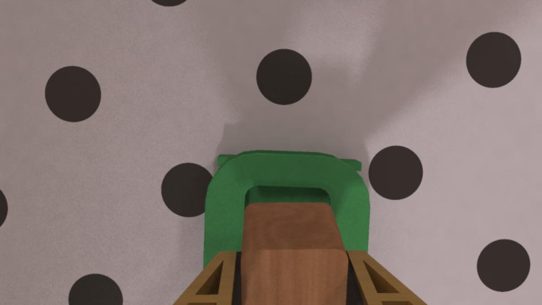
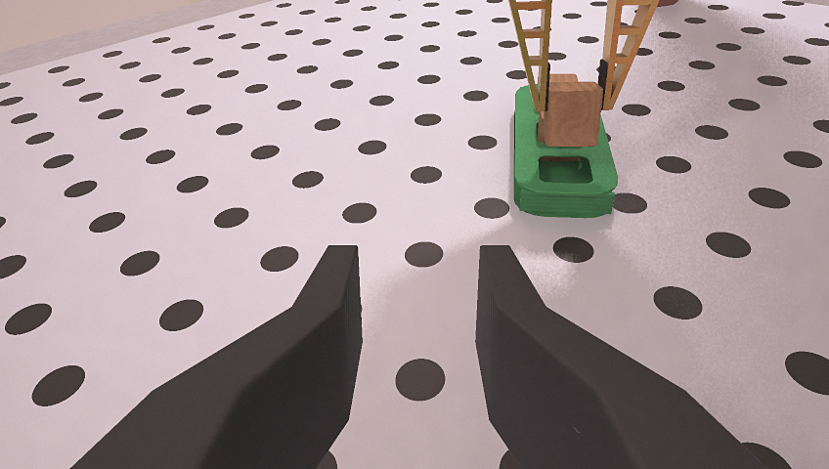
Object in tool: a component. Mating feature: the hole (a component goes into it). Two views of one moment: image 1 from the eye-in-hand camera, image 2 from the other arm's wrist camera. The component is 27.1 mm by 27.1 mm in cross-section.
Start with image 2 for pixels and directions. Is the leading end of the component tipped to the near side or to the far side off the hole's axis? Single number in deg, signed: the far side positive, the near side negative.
-13
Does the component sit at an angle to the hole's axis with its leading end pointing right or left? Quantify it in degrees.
3° right
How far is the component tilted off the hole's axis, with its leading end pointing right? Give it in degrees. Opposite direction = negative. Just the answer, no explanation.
3
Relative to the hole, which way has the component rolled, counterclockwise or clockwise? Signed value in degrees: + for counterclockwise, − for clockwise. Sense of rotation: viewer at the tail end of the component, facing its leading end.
2
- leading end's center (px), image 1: (288, 242)
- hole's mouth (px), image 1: (286, 229)
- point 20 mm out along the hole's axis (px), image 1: (289, 244)
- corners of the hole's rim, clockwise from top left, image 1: (245, 185), (331, 188), (327, 273), (242, 270)
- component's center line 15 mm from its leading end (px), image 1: (290, 267)
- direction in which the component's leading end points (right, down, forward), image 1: [-0.02, -0.30, 0.95]
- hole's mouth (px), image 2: (565, 167)
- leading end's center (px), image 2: (569, 139)
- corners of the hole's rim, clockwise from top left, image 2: (538, 153), (588, 154), (594, 182), (539, 180)
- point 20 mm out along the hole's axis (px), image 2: (568, 136)
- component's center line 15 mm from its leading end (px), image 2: (571, 113)
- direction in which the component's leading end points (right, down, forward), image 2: [0.04, 0.91, 0.42]
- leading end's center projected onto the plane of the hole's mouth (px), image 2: (565, 167)
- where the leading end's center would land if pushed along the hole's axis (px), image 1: (285, 229)
